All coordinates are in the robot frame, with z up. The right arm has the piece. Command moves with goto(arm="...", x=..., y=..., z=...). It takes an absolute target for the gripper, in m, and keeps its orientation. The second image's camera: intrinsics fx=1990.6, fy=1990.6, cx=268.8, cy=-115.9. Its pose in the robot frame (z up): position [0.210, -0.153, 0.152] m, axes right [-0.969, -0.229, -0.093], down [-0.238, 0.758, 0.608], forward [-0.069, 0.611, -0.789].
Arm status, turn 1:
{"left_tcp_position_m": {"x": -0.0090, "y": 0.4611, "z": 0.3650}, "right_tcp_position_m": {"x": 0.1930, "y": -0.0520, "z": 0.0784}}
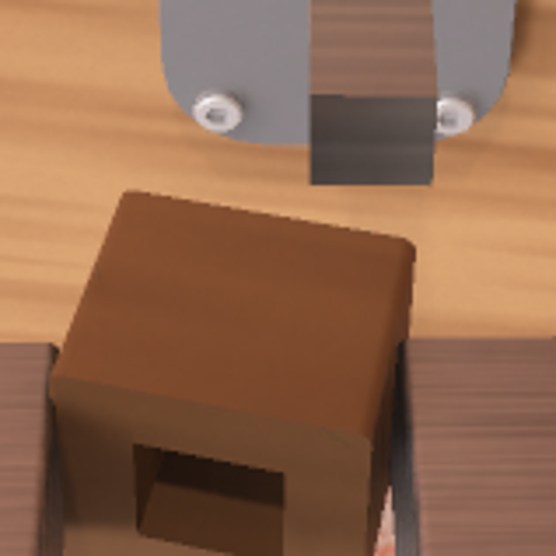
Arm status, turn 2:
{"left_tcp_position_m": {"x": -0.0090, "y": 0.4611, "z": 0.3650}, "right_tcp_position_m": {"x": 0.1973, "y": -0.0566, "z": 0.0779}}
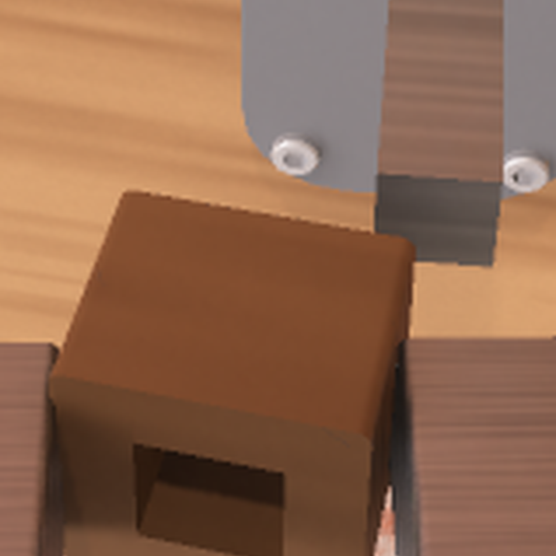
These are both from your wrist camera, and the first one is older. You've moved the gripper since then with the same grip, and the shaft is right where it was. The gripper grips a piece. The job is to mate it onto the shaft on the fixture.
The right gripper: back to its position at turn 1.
goto(arm="right", x=0.1930, y=-0.0520, z=0.0784)
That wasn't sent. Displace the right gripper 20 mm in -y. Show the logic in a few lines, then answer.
Now at {"x": 0.1973, "y": -0.0566, "z": 0.0779}
Move by {"x": 0.0000, "y": -0.0200, "z": 0.0000}
x: 0.1973 + 0.0000 = 0.1973
y: -0.0566 - 0.0200 = -0.0766
z: 0.0779 + 0.0000 = 0.0779
Answer: goto(arm="right", x=0.1973, y=-0.0766, z=0.0779)
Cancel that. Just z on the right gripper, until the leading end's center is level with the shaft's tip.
goto(arm="right", x=0.1973, y=-0.0566, z=0.0738)
